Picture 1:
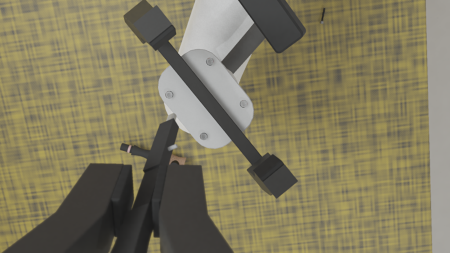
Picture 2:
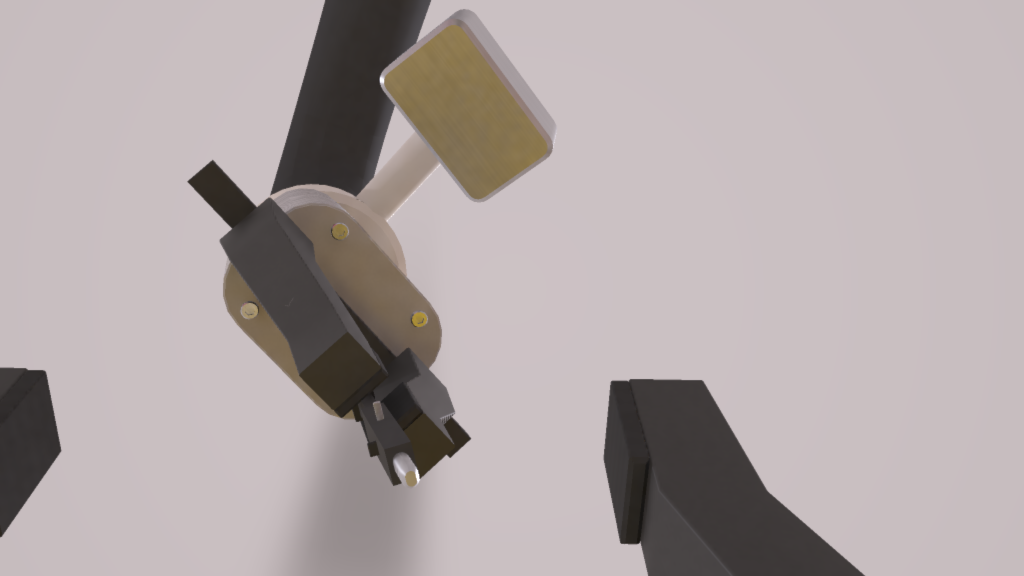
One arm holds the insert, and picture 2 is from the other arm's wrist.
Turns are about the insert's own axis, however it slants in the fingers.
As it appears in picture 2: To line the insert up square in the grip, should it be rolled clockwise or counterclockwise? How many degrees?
Counterclockwise, 28 degrees

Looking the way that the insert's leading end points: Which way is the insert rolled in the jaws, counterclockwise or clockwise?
Counterclockwise
